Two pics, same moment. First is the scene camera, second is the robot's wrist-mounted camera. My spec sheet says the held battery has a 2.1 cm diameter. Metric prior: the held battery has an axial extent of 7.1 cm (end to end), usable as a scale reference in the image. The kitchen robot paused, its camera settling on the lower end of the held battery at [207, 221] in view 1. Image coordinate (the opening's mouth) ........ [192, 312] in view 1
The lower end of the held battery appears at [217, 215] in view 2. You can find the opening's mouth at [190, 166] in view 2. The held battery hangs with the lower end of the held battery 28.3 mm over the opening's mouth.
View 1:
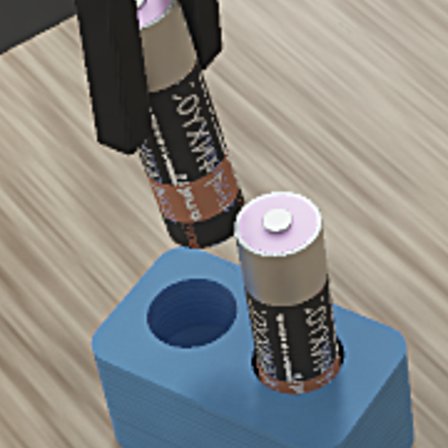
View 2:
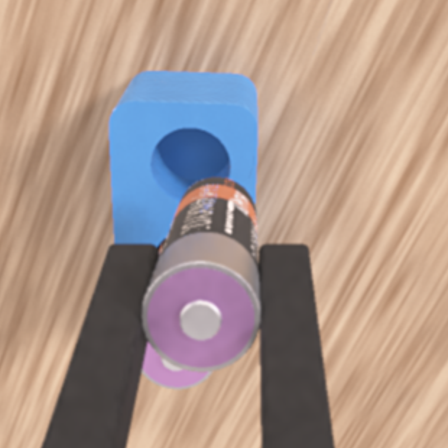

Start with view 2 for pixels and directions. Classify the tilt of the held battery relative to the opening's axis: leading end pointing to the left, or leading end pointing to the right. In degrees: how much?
Right, 1°
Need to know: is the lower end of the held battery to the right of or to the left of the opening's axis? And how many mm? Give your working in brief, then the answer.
Leading end at [217, 215], opening at [190, 166]
Gap along the axis ≈ 28.3 mm
Pushed straight in, it lands at [221, 177]
Its miss has a component of 31.6 px to the right
Scale that way ≈ 3.36 px/mm
Offset = 31.6 / 3.36 = 9.4 mm
Answer: Right, 9.4 mm
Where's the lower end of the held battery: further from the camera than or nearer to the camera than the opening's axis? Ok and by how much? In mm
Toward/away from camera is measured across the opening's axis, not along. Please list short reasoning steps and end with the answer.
View 2: leading end at [217, 215], opening at [190, 166]
View 1: leading end at [207, 221], opening at [192, 312]
Let g be the gap along the axis, d the offset away from view 2's camera, and s the offset to the right in view 2
s ≈ 9.4 mm
In view 2 it looks 11.2 mm out along the axis: 0.35 g + 0.93 d - 0.06 s = 11.2
In view 1 it looks 22.0 mm out along the axis: 0.66 g - 0.58 d + 0.48 s = 22.0
Solving: g = 28.3 mm, d = 2.0 mm
Answer: Further, 2.0 mm
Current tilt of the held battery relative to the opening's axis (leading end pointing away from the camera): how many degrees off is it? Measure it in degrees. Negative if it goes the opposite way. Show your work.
If it were straight, the held battery would be seen about 24° from end-on
It's seen about 15° from end-on
Its back end leans 24 - 15 = 9° nearer to the camera, so its leading end points further from the camera
Answer: 9
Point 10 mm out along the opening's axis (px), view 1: [187, 287]
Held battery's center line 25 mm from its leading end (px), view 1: [182, 148]
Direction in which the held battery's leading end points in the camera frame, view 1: [0.18, 0.74, 0.64]
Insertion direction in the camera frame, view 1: [0.04, 0.71, 0.71]
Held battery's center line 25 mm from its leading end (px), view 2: [212, 243]
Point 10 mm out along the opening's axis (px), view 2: [188, 178]
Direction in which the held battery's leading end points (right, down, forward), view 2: [-0.01, -0.27, 0.96]
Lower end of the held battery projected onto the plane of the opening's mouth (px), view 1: [221, 293]
